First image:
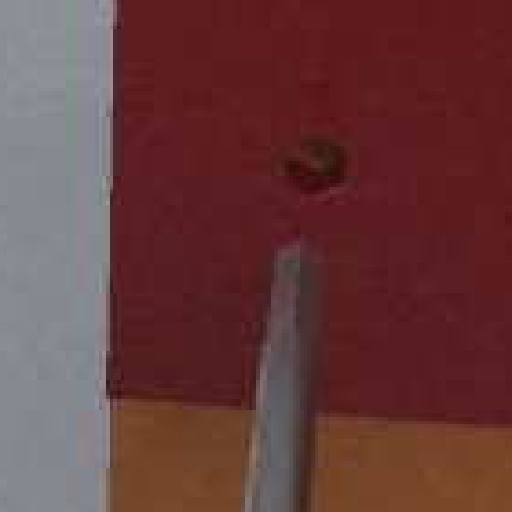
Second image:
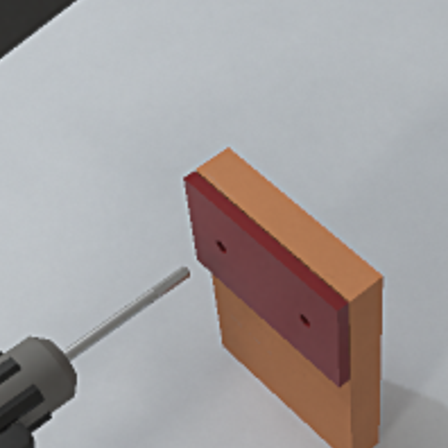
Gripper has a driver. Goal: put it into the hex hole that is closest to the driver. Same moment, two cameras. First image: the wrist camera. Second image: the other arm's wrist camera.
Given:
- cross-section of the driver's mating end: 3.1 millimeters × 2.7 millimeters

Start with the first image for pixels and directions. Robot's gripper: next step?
It's lined up and straight, so push it straight in.
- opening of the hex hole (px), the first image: x=316, y=168
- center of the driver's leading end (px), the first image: x=300, y=262
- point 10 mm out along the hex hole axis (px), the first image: x=308, y=251
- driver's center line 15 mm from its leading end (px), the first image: x=286, y=407
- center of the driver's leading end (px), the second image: x=187, y=270
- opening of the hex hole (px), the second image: x=221, y=247
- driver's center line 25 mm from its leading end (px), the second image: x=104, y=329
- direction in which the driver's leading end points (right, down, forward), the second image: [0.71, -0.56, 0.44]
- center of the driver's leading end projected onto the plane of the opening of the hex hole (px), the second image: x=220, y=247
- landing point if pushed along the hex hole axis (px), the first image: x=308, y=175
